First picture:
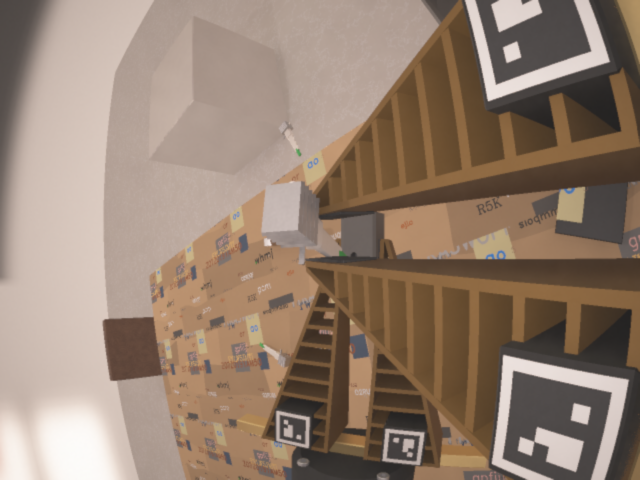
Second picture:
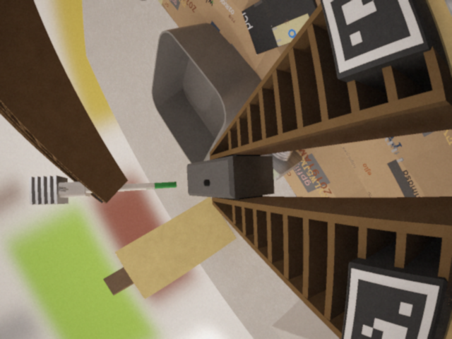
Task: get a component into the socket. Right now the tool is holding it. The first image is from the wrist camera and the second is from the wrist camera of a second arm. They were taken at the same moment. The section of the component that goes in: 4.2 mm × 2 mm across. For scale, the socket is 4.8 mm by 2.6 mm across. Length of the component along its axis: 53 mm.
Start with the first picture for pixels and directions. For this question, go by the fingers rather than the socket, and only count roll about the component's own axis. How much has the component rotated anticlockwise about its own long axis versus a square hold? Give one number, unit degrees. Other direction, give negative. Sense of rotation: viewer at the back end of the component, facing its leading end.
-0.2

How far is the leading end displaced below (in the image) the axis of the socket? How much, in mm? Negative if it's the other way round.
-0.2

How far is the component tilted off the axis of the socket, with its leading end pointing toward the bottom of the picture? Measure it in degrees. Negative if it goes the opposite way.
16.8

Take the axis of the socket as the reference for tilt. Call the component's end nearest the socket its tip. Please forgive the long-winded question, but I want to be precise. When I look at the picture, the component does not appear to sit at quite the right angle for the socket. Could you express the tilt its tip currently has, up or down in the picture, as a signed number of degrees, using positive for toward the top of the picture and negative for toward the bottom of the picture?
-16.8°

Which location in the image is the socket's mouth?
(353, 258)

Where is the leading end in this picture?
(344, 260)

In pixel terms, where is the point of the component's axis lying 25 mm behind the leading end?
(321, 241)

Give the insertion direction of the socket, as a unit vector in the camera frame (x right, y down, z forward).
[0.34, -0.02, 0.94]

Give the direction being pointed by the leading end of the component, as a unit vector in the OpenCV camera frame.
[0.33, 0.28, 0.90]

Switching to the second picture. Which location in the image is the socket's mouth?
(206, 182)

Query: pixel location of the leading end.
(176, 184)

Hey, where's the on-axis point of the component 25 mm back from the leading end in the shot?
(106, 188)

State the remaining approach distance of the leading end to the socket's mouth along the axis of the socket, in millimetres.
12.4 mm

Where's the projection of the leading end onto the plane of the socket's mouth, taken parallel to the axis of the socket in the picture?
(206, 182)

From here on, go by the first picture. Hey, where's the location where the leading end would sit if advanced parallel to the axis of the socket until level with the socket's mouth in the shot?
(353, 258)
